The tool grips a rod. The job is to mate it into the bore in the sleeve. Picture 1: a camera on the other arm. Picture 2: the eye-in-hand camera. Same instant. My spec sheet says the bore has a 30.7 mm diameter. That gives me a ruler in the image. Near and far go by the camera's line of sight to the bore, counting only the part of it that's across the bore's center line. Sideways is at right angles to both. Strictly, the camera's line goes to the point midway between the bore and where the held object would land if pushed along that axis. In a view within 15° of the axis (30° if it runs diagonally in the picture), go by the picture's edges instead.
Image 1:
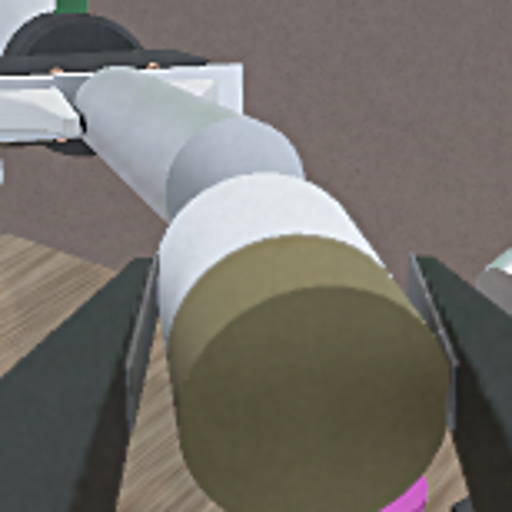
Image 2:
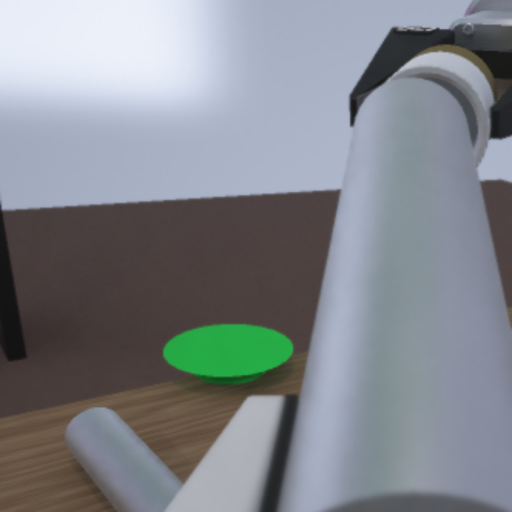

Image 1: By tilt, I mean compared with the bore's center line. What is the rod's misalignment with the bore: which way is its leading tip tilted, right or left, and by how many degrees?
Right, 11 degrees
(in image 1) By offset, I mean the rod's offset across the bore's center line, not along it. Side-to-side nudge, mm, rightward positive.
-2.0 mm
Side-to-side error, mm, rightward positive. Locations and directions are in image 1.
2.0 mm
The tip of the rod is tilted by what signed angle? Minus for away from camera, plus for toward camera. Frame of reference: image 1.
+2°
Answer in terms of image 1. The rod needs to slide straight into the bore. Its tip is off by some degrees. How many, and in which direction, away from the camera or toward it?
2 degrees, toward the camera.
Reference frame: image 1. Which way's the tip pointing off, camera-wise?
Toward the camera.
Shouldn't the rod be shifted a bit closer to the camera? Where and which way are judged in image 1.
No
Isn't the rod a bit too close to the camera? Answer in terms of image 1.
Yes
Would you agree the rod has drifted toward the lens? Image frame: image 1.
Yes
